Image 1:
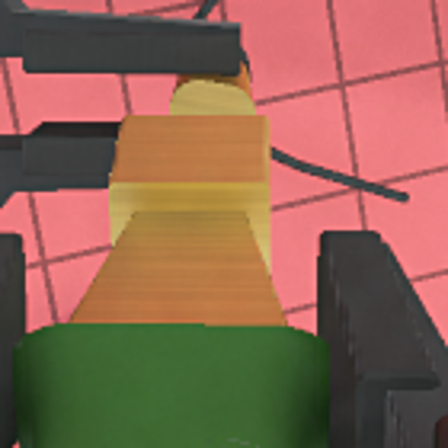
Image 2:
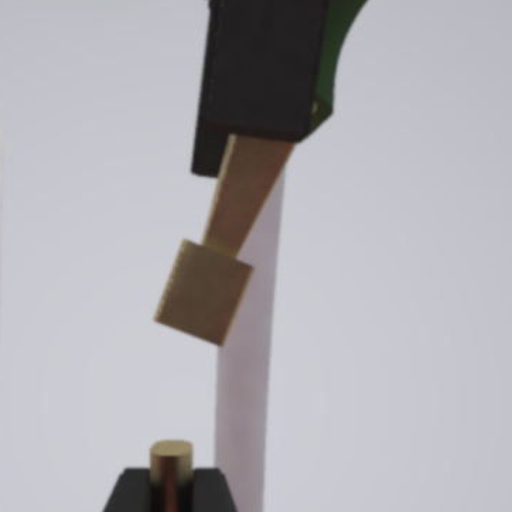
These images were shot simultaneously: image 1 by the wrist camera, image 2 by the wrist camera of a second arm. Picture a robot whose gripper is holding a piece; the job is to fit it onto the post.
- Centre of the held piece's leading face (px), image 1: (196, 164)
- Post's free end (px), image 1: (212, 113)
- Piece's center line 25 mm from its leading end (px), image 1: (187, 275)
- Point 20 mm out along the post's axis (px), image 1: (211, 131)
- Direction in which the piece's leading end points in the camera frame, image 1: [0.05, -0.46, 0.89]
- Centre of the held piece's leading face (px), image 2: (187, 329)
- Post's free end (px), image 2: (171, 447)
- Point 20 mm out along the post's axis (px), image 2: (171, 360)
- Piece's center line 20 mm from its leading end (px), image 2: (221, 240)
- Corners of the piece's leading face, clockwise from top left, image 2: (155, 312), (217, 336), (223, 348), (152, 321)
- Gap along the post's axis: 27.0 mm
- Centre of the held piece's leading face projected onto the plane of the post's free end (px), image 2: (186, 449)
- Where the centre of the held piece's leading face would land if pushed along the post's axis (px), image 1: (199, 134)

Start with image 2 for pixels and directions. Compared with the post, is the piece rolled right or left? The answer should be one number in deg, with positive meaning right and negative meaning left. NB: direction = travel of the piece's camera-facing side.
10.3

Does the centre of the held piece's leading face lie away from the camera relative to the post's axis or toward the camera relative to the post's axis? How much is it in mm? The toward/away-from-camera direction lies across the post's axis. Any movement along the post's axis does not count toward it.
1.8 mm toward

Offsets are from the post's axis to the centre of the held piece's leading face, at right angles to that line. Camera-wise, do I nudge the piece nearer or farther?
farther

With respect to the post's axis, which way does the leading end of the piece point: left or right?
Left

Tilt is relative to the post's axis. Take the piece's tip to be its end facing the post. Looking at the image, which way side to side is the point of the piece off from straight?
Left

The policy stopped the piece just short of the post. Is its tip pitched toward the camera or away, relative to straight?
Its tip is pitched away from the camera.

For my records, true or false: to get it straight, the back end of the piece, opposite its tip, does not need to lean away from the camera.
False

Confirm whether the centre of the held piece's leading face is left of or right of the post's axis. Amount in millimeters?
3.4 mm right

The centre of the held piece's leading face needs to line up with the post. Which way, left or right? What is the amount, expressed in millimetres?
3.4 mm left
